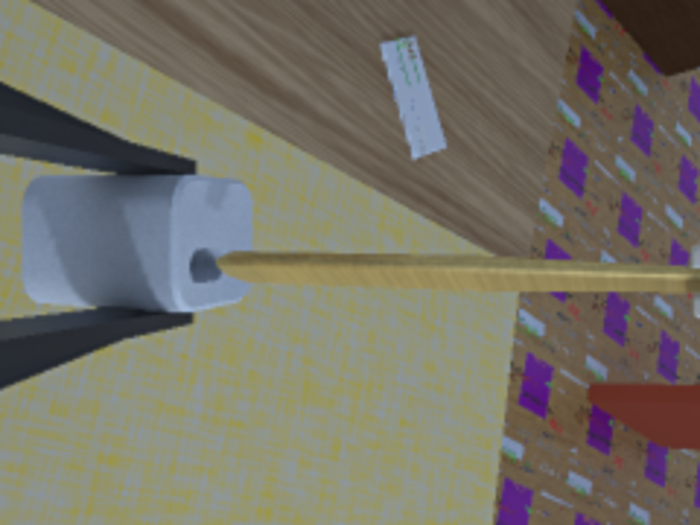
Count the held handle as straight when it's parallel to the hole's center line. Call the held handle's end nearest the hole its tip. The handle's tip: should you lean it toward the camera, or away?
toward
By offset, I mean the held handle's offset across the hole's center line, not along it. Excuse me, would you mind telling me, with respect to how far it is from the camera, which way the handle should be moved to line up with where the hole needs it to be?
Farther from the camera
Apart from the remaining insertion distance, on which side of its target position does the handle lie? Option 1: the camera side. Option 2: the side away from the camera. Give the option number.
1
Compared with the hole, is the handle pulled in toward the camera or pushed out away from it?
Pulled in
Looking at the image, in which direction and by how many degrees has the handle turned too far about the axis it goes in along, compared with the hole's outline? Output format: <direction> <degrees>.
clockwise 27
